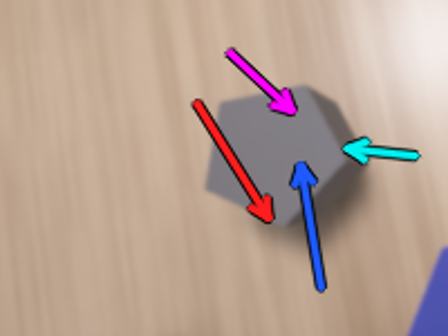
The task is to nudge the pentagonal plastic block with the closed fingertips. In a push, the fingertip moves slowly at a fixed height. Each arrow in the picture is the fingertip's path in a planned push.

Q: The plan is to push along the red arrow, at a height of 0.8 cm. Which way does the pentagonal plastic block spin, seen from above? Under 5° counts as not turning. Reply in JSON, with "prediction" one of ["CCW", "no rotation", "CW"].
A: {"prediction": "CCW"}
